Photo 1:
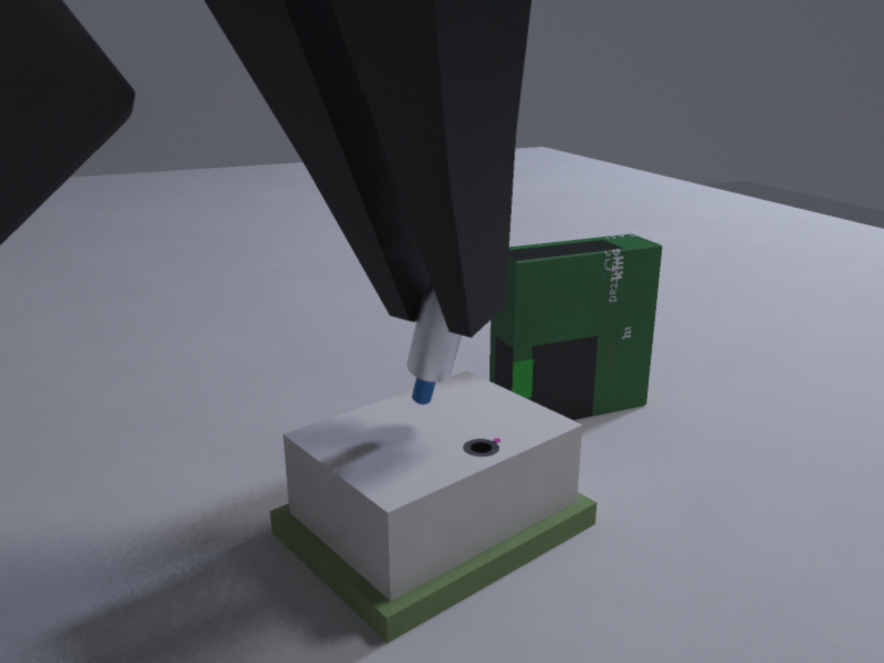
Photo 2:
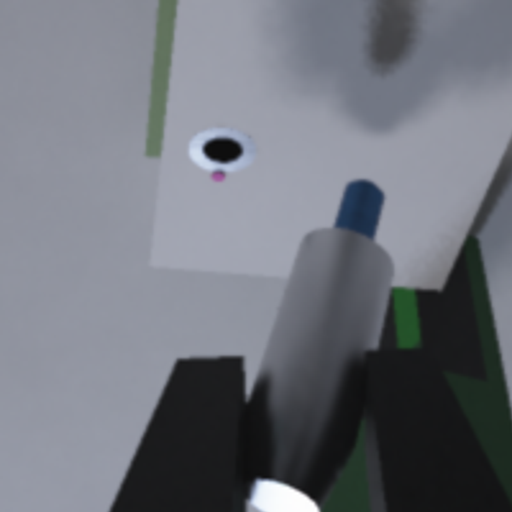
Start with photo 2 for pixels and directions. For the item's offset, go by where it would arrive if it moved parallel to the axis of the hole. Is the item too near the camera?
Yes
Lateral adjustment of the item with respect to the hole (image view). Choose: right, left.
Left
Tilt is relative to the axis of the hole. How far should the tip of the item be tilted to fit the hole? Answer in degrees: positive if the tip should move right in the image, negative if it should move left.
-17°
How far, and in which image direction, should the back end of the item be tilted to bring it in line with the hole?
17° to the right
